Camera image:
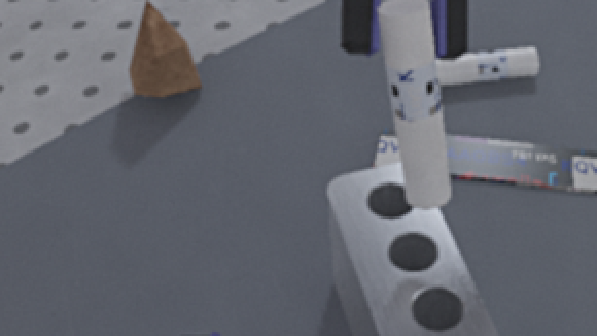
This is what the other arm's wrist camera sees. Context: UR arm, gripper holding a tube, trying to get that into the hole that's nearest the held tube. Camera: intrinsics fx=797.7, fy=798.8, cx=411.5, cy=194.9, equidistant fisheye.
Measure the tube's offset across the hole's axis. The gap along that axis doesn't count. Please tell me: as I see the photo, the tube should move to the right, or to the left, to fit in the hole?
To the left
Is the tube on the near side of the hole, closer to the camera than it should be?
No
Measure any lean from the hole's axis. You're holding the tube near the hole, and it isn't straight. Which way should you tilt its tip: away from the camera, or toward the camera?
away
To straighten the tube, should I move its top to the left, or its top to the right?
Top to the right
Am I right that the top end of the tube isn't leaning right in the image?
Yes
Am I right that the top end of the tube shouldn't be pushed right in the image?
No
